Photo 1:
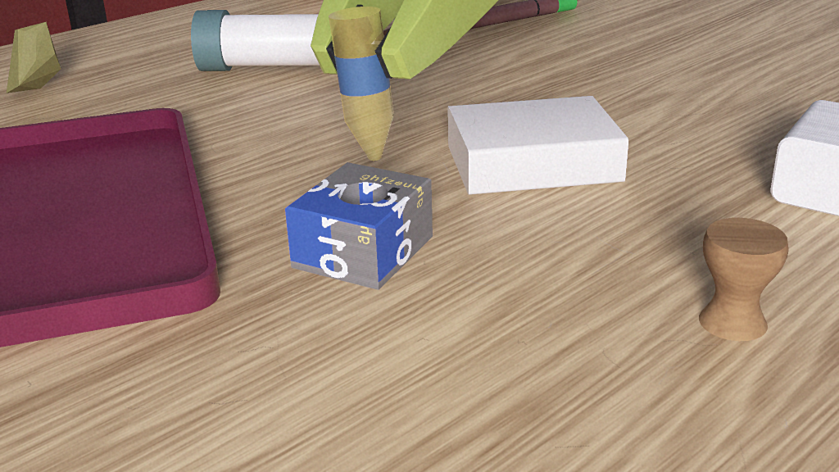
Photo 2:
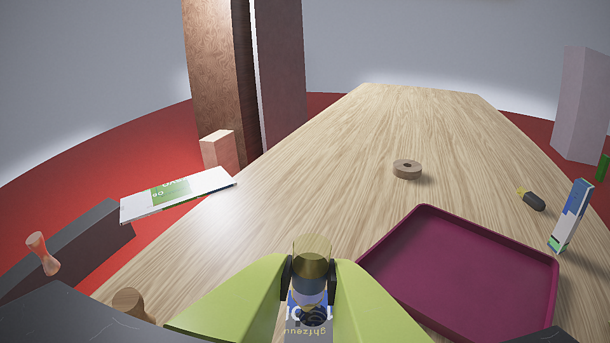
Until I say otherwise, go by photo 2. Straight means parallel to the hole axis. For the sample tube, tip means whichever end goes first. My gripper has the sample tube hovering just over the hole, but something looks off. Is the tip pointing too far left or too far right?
Too far left.
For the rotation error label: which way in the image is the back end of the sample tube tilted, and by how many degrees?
Right, 6°
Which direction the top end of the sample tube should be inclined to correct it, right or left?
It should be inclined to the left.
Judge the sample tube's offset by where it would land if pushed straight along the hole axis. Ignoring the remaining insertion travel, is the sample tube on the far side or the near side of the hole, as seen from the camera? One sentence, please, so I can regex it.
It is on the near side.
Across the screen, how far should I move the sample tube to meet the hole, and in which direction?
4 mm to the right
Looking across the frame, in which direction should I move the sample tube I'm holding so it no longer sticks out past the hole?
To the right.
